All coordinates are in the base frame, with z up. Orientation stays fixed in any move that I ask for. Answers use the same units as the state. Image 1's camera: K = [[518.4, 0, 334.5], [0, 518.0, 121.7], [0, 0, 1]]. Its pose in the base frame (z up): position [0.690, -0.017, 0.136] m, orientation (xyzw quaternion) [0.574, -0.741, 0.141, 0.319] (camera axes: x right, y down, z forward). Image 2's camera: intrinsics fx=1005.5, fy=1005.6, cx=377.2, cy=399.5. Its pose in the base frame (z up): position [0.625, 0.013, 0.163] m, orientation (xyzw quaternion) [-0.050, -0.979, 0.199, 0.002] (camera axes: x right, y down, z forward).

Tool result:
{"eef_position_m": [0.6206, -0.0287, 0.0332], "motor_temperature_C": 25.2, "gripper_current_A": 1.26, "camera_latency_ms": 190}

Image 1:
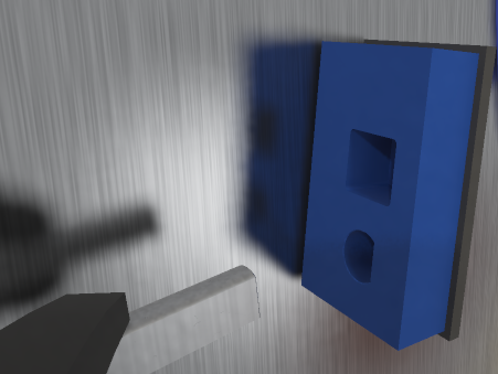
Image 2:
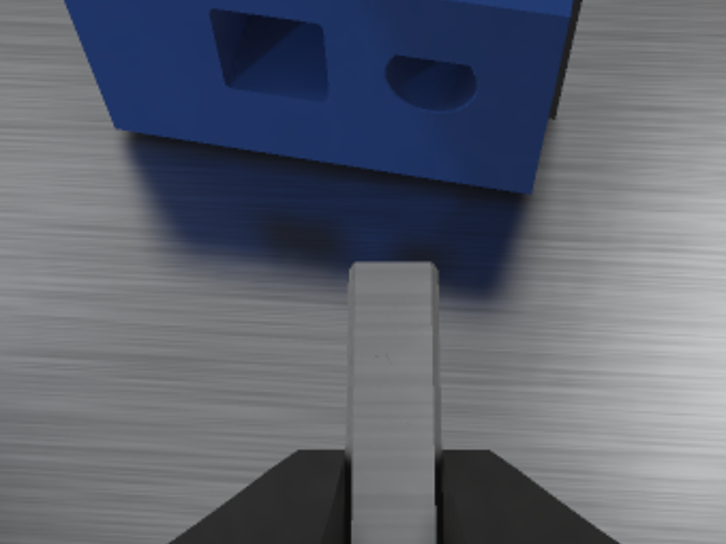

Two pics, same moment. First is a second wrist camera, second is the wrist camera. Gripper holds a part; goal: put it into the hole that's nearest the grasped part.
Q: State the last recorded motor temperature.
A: 25.2 C

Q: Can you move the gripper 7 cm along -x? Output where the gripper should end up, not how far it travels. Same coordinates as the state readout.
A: [0.5506, -0.0287, 0.0332]

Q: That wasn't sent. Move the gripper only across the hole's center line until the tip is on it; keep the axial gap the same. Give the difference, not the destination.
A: [0.0009, -0.0003, -0.0015]
